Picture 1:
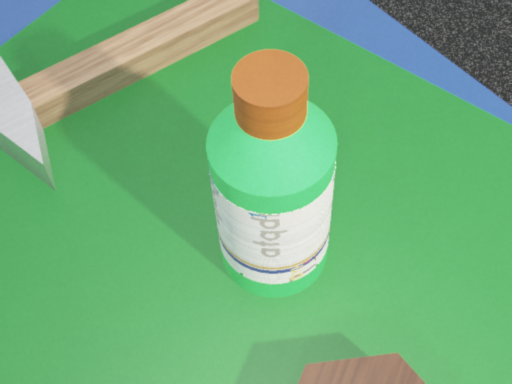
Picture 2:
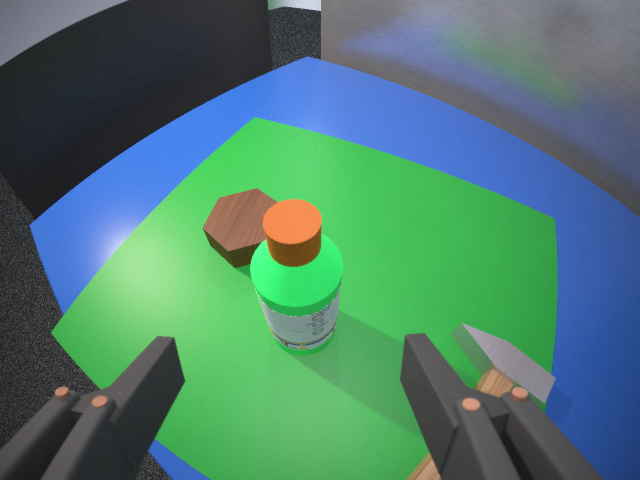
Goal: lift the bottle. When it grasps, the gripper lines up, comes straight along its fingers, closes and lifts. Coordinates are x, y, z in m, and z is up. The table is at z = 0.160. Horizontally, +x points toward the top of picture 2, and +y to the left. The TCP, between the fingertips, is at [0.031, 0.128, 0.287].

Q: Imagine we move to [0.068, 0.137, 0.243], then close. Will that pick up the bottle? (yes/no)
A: no

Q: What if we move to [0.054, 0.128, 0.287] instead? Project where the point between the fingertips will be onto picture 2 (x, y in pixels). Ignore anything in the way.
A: [290, 307]

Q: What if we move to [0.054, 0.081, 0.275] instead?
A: [402, 318]

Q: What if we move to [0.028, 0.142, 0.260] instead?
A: [261, 384]

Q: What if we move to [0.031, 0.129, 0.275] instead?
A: [288, 372]

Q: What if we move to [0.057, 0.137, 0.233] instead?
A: [281, 344]

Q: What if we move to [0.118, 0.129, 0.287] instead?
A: [296, 193]

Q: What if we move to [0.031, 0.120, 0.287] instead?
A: [310, 365]

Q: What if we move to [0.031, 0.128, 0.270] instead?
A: [291, 375]
